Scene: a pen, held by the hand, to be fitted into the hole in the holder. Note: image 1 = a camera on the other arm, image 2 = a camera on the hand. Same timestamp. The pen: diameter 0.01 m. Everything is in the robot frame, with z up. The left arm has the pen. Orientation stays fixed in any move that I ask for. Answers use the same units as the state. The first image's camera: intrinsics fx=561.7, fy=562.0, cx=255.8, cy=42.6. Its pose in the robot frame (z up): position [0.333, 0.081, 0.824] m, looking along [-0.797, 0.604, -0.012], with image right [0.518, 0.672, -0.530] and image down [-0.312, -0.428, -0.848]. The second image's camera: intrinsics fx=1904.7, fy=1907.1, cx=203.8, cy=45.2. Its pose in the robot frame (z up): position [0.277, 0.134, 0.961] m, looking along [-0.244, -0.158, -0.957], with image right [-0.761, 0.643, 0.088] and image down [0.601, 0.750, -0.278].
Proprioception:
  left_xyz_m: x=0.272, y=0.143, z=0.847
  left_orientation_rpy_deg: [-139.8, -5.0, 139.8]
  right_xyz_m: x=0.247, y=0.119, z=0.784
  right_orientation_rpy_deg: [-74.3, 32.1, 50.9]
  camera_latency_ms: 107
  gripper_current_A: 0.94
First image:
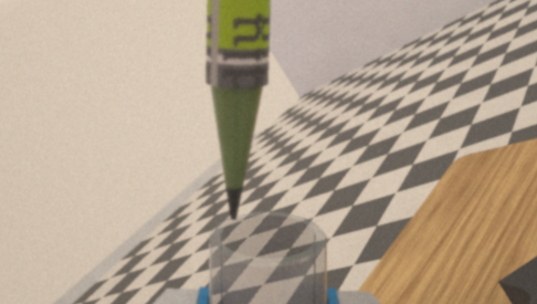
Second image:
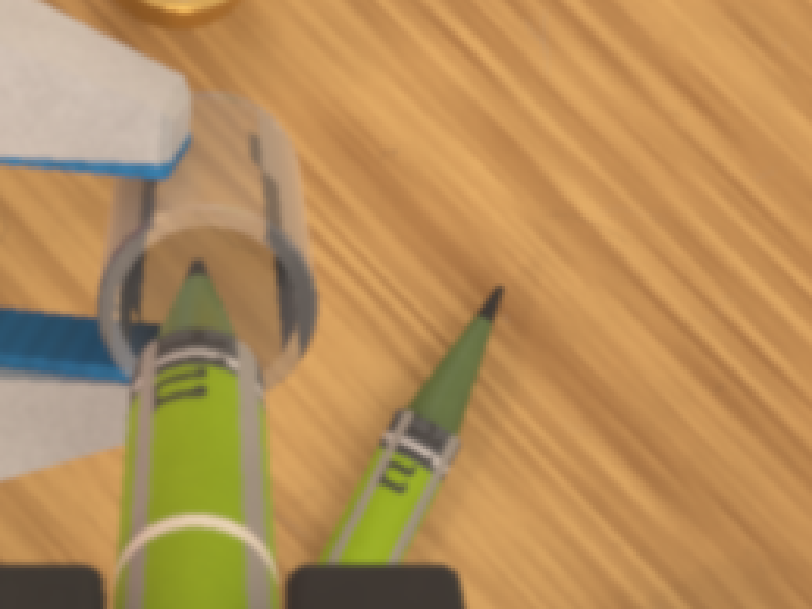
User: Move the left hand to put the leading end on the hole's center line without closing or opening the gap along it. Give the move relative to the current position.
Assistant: x=0.002, y=0.004, z=-0.003
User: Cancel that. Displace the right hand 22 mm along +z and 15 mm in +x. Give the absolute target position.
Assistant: x=0.262, y=0.119, z=0.806
